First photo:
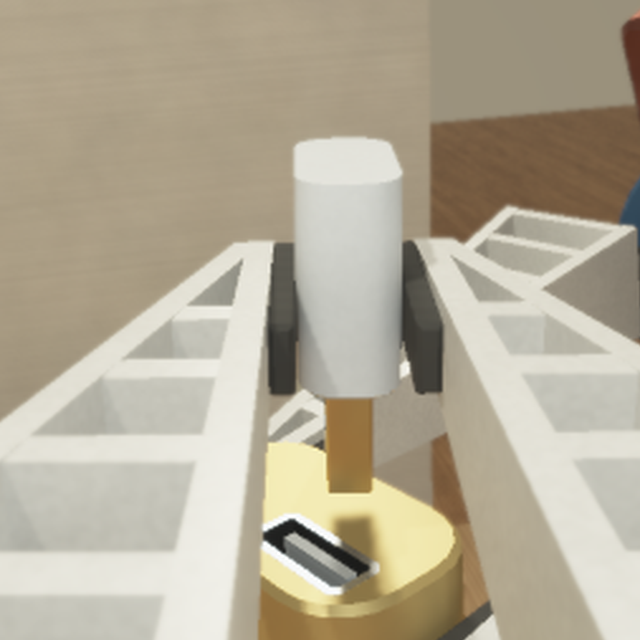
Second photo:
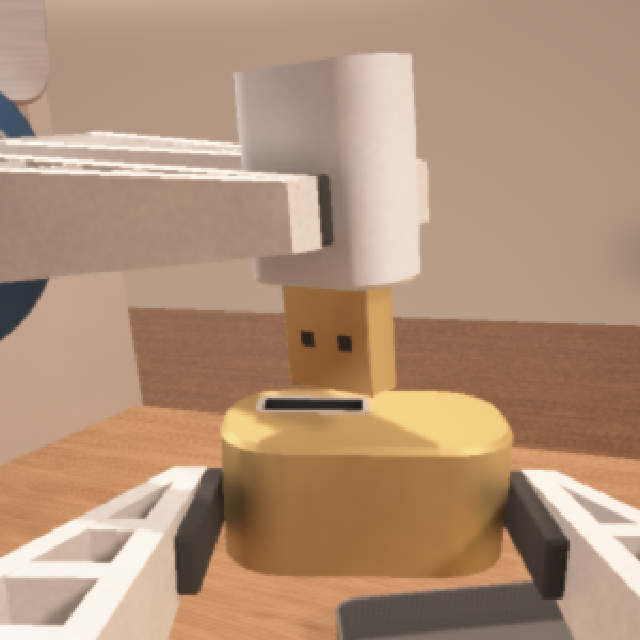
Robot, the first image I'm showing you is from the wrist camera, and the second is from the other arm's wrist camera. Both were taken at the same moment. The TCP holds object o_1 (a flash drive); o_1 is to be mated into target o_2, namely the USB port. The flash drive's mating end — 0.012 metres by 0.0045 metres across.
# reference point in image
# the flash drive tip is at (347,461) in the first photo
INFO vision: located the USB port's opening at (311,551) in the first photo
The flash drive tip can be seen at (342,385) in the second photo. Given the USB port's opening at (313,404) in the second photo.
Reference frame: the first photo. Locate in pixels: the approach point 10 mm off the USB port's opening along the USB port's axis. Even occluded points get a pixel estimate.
(304,458)

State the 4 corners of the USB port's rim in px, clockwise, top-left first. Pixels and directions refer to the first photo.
(255,535), (292,517), (372,568), (334,590)

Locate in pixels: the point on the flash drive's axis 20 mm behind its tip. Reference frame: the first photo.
(346,285)

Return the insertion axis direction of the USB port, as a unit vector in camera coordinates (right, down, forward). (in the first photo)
[0.08, 0.98, 0.21]

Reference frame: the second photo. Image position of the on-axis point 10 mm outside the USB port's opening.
(313,326)

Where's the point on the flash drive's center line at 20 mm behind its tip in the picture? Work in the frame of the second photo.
(329,202)

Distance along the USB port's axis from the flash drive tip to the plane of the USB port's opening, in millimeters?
5.2 mm

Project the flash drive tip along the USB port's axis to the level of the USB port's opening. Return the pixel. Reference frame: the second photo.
(341,427)

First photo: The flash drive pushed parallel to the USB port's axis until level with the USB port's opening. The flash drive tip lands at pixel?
(350,506)

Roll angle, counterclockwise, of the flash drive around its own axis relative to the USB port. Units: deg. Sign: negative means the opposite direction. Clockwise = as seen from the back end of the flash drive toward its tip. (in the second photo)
-39

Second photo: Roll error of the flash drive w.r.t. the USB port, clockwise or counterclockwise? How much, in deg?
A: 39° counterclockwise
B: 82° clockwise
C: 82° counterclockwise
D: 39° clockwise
D

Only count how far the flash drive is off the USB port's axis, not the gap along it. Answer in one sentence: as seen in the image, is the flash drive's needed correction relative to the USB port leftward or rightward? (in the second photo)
Its needed correction is leftward.

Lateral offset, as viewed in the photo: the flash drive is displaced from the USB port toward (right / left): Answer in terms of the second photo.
Right

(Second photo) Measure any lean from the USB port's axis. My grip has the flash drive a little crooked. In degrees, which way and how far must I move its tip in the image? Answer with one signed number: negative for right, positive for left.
5°

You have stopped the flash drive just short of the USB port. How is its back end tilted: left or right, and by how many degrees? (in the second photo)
Left, 5°

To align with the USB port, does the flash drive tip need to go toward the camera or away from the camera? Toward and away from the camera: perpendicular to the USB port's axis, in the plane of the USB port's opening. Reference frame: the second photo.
Away

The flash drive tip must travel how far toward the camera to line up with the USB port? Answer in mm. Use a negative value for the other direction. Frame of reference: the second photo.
-8.3
